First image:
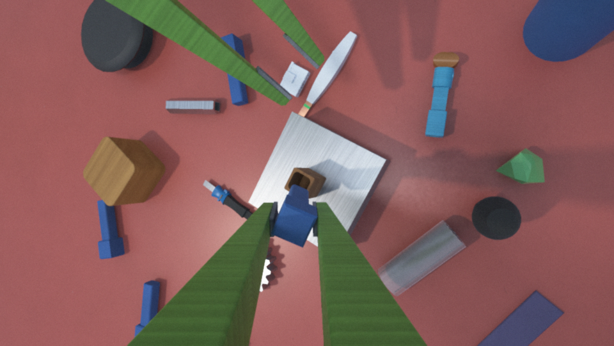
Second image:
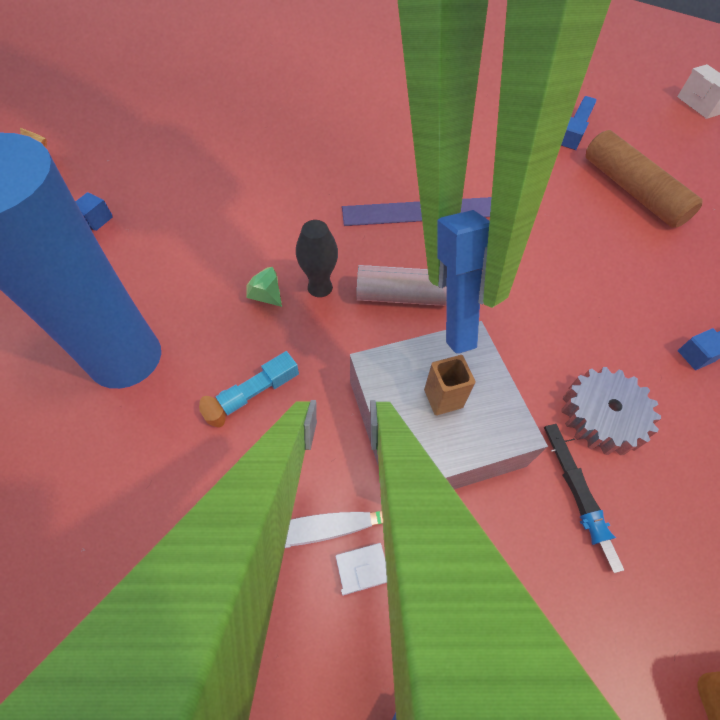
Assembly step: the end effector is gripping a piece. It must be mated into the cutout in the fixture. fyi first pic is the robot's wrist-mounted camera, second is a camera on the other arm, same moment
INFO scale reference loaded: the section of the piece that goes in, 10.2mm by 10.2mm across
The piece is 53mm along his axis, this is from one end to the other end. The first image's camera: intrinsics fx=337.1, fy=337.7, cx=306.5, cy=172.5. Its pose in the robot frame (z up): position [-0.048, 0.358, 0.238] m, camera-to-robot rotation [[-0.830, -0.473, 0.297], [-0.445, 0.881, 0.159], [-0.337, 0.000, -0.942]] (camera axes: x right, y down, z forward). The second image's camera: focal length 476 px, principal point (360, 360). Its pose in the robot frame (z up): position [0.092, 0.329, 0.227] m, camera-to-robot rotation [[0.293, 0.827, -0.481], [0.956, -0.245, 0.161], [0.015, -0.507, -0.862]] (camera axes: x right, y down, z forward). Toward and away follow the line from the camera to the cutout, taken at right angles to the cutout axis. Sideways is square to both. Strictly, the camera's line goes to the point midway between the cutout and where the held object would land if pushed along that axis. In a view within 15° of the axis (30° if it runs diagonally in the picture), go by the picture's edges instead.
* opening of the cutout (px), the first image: (299, 183)
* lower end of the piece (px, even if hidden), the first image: (297, 195)
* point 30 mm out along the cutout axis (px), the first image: (277, 185)
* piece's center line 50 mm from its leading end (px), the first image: (294, 223)
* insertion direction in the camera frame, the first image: [0.34, 0.00, 0.94]
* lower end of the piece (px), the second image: (461, 344)
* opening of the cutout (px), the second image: (453, 372)
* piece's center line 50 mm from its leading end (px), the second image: (465, 228)
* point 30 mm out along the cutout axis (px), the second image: (468, 332)
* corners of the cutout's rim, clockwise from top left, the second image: (435, 364), (460, 357), (471, 380), (445, 388)
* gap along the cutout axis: 11.3 mm
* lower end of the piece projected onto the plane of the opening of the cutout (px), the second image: (456, 359)
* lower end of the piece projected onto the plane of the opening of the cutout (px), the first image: (304, 194)

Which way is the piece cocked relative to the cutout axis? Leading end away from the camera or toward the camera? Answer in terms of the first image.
away

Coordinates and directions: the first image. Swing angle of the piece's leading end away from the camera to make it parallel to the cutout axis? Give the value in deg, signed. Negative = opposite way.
-18.3

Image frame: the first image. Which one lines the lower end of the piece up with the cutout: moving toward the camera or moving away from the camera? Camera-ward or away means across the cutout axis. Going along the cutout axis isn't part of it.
away

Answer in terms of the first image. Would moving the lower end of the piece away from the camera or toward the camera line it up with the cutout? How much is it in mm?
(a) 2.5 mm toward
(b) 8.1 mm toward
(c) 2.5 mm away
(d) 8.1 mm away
c

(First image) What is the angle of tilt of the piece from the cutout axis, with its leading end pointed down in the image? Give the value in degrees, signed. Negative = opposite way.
-12.2

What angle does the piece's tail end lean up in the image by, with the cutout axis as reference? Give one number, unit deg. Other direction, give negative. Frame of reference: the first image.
-12.2

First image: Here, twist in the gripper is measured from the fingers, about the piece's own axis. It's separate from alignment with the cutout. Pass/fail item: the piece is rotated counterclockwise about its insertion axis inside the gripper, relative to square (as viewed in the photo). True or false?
False

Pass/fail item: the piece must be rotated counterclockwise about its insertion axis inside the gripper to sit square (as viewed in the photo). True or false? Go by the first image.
True
